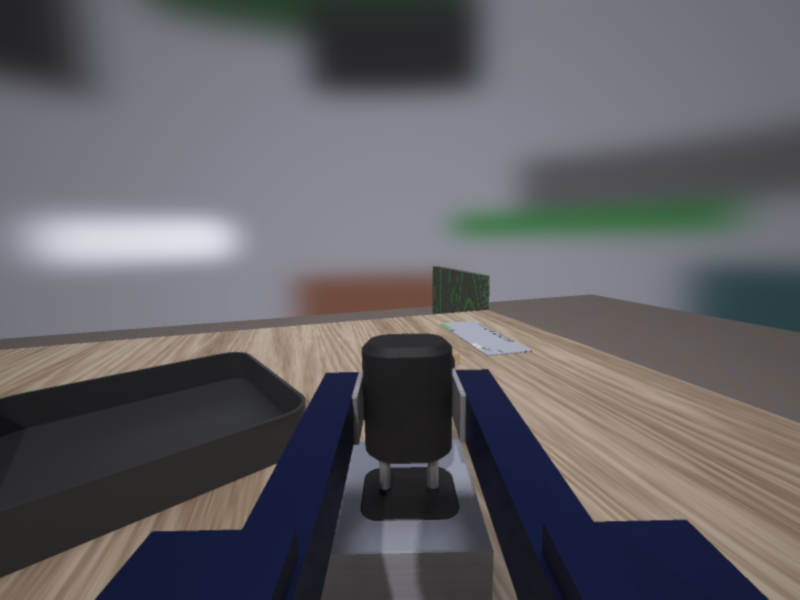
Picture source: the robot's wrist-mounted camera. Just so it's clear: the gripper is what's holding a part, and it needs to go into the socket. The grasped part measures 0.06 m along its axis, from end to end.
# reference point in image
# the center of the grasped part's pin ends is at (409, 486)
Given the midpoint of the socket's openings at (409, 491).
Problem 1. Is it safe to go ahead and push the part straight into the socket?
Yes. It's lined up and straight, so slide it straight in.

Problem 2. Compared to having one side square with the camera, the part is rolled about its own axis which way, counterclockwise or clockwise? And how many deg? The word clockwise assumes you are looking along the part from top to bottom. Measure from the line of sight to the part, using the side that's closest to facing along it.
Counterclockwise, 1°

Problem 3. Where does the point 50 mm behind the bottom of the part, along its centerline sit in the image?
(407, 366)

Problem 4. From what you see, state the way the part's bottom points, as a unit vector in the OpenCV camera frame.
[0.02, 0.99, 0.17]

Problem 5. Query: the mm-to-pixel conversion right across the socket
2.5

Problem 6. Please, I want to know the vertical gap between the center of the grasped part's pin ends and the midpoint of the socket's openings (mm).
2 mm

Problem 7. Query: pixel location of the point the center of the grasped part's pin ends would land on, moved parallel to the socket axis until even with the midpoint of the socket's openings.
(409, 491)

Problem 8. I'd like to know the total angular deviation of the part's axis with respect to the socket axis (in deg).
0°

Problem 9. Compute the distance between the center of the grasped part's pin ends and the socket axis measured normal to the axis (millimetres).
0 mm
